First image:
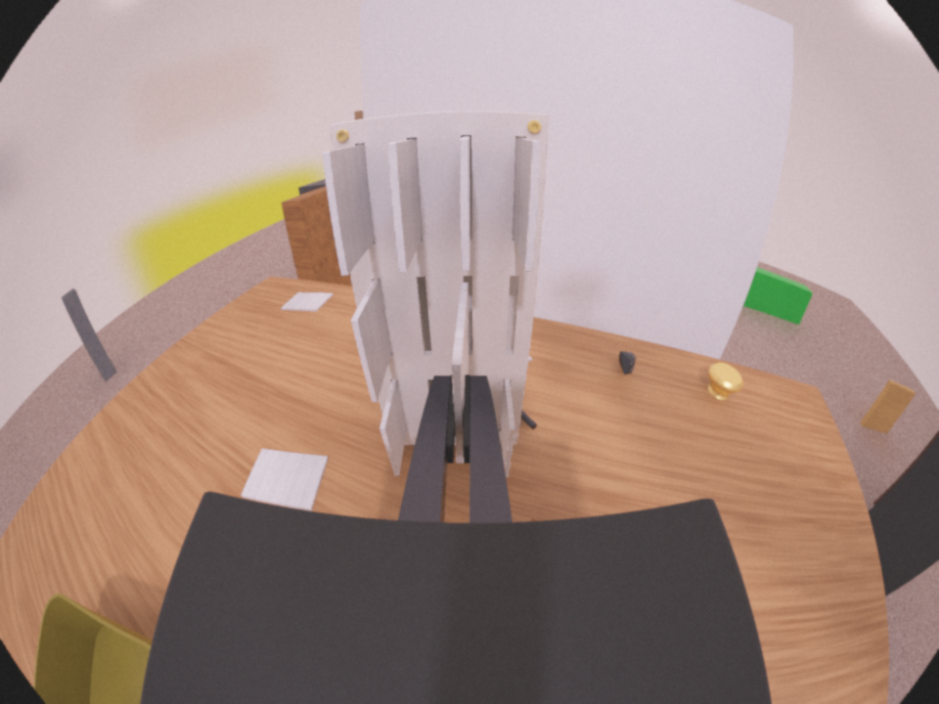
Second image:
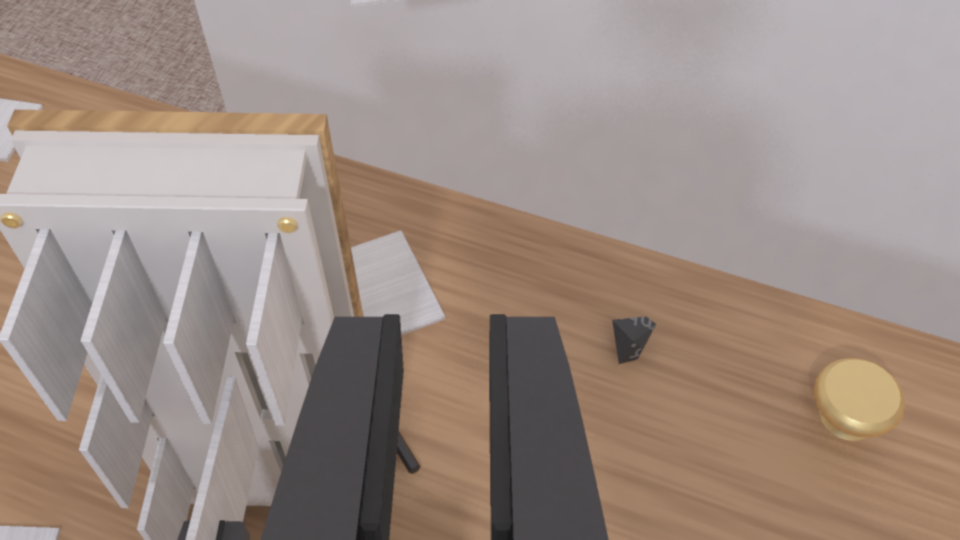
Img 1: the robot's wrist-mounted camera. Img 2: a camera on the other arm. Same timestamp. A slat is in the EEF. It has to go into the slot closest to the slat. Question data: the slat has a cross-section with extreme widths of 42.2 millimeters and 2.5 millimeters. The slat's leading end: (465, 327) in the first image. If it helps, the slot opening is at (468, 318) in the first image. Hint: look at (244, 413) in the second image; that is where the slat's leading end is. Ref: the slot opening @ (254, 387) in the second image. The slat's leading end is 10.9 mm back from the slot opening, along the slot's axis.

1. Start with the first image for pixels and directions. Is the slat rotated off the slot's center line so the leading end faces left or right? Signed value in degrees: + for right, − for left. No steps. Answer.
+1.2

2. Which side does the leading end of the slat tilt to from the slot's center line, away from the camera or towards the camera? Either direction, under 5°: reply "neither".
neither

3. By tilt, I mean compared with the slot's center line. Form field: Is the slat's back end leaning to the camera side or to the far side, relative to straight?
The back end leans 3.5° to the camera side.
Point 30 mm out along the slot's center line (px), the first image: (467, 357)
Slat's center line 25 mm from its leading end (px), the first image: (462, 359)
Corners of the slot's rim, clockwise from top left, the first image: (462, 275), (472, 275), (472, 355), (464, 355)
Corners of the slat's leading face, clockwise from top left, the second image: (227, 376), (235, 376), (259, 446), (251, 446)
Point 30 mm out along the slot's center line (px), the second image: (238, 470)
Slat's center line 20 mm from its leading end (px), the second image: (231, 467)
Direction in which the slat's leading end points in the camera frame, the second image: [0.05, -0.76, 0.65]
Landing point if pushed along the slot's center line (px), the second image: (249, 384)
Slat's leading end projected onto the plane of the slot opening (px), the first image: (465, 314)
